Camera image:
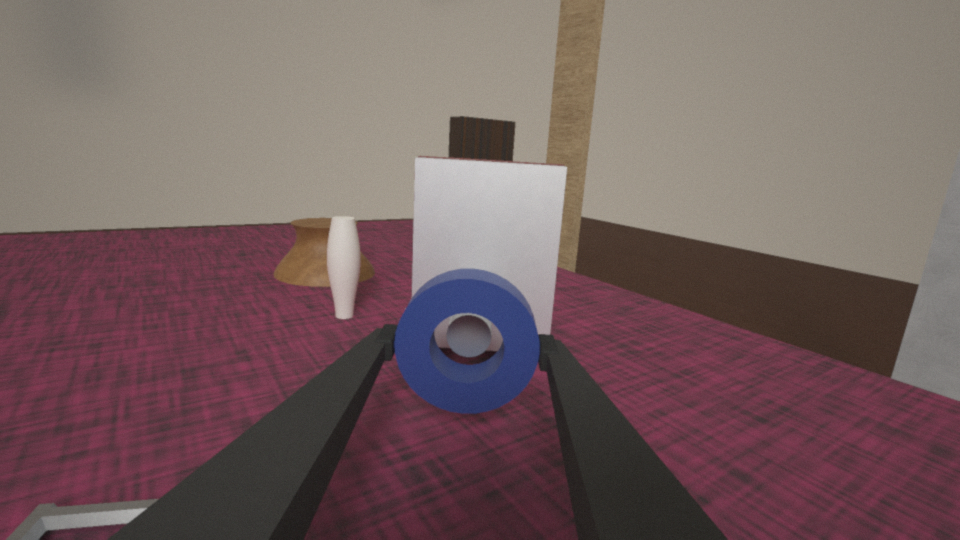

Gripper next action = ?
It's lined up and straight, so push it straight on.
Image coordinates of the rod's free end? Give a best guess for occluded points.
(468, 336)
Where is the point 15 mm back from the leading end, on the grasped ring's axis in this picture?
(466, 348)
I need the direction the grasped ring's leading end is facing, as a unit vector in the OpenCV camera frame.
[0.03, -0.25, 0.97]
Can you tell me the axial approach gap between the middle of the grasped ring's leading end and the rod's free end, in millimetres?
2.1 mm
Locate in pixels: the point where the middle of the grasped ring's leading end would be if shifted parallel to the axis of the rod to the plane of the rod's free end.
(469, 331)
